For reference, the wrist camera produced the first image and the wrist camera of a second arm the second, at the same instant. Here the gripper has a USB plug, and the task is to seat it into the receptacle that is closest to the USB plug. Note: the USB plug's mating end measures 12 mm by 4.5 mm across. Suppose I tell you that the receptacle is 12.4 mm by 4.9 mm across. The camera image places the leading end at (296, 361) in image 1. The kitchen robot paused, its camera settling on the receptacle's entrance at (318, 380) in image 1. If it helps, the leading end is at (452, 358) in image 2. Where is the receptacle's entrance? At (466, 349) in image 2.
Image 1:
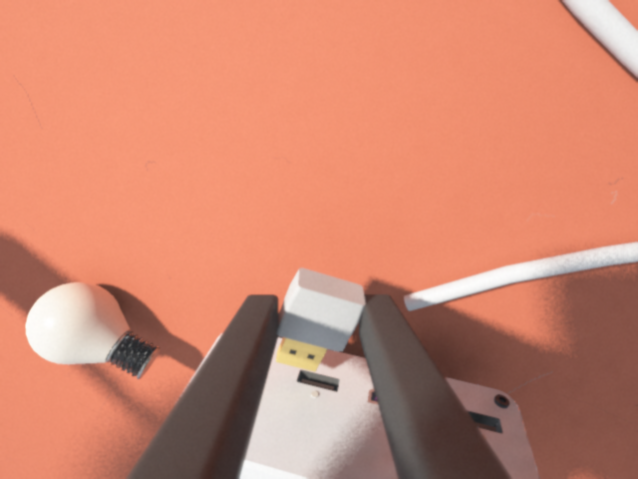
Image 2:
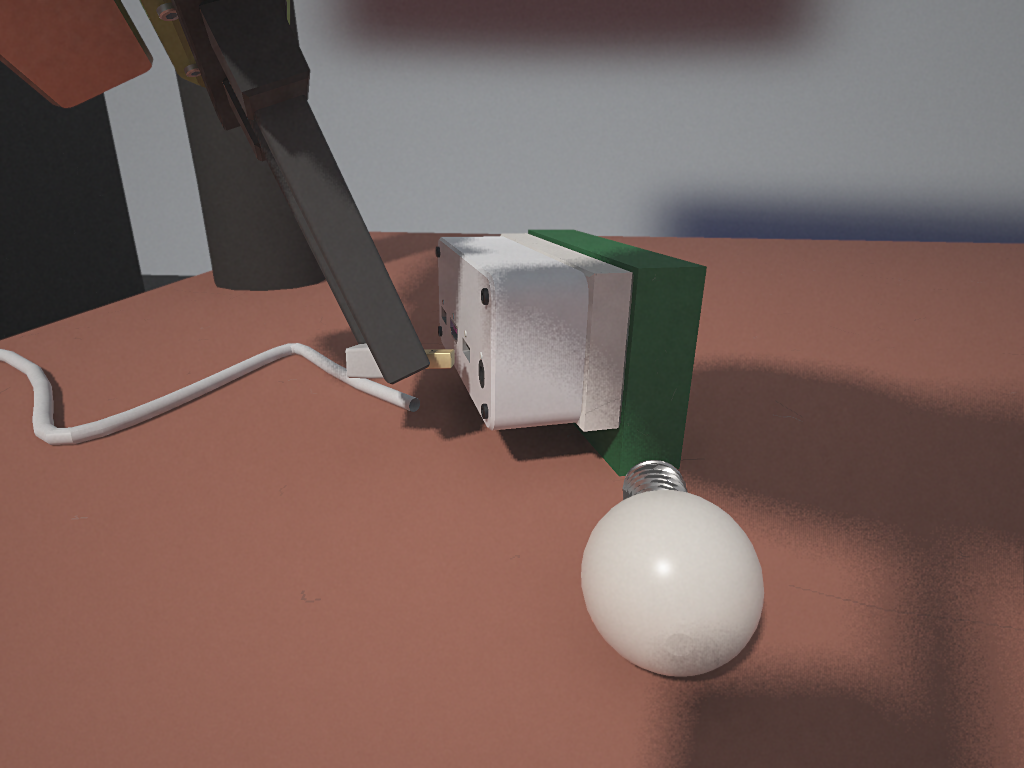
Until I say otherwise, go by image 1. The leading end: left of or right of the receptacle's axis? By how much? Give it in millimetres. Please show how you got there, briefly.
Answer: Leading end at (296, 361), receptacle at (318, 380)
Gap along the axis ≈ 5.3 mm
Pushed straight in, it lands at (294, 374)
Its miss has a component of 24.2 px left
Scale that way ≈ 3.39 px/mm
Offset = 24.2 / 3.39 = 7.1 mm
Answer: left, 7.1 mm
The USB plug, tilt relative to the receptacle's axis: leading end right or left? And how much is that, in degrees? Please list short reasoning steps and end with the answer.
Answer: Leading end at (296, 361)
20 mm back along its center line: (319, 312)
If it were straight, that would be at (301, 307)
The difference has a component of 18.1 px right
At about 3.8 px/mm, that's 18.1 / 3.8 = 4.8 mm
Its rear end leans asin(4.8 / 20) = 14° that way, so its leading end points left
Answer: left, 14°
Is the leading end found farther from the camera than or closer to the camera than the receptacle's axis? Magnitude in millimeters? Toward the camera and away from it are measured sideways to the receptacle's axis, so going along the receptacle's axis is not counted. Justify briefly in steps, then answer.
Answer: Image 1: leading end at (296, 361), receptacle at (318, 380)
Image 2: leading end at (452, 358), receptacle at (466, 349)
Let g be the gap along the axis, d the offset away from image 1's camera, and s the offset to the right in image 1
s ≈ -7.1 mm
In image 1 it looks 4.0 mm out along the axis: 0.65 g + 0.76 d + 0.04 s = 4.0
In image 2 it looks 4.0 mm out along the axis: 0.98 g + 0.03 d + 0.17 s = 4.0
Solving: g = 5.3 mm, d = 1.1 mm
Answer: farther, 1.1 mm
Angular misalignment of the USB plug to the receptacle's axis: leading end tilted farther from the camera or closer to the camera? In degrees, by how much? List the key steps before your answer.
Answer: Leading end at (296, 361)
20 mm back along its center line: (319, 312)
If it were straight, that would be at (301, 307)
The difference has a component of 0.2 px closer to the camera
At about 2.49 px/mm, that's 0.2 / 2.49 = 0.1 mm
Its rear end leans asin(0.1 / 20) = 0° that way
Answer: 0°
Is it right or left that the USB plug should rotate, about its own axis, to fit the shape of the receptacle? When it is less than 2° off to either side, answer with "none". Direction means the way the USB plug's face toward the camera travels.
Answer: left
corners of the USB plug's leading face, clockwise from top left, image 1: (277, 350), (315, 360), (315, 372), (275, 362)
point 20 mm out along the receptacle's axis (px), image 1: (326, 329)
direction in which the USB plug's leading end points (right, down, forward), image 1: [-0.34, 0.81, 0.48]
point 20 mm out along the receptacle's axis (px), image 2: (400, 353)
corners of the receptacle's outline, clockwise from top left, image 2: (462, 336), (469, 348), (470, 363), (462, 351)
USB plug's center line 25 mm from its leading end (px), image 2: (368, 359)
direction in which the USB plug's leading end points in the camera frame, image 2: [1.00, -0.02, 0.02]
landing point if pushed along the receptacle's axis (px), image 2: (470, 357)
